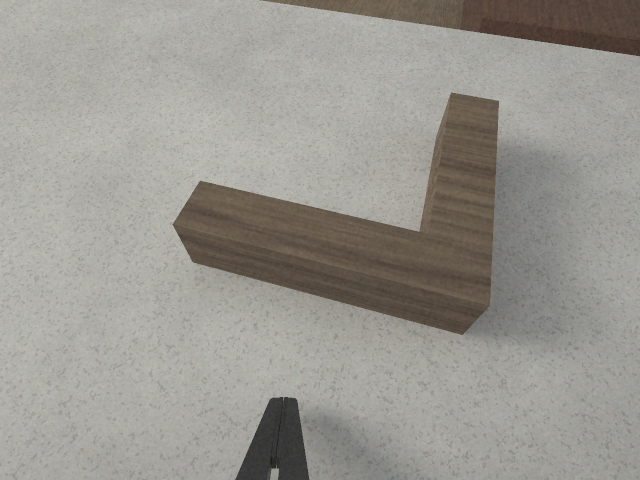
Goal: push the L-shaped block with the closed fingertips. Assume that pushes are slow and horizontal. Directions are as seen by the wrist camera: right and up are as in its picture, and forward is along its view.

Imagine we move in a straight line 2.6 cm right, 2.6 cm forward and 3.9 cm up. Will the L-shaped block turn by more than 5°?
No
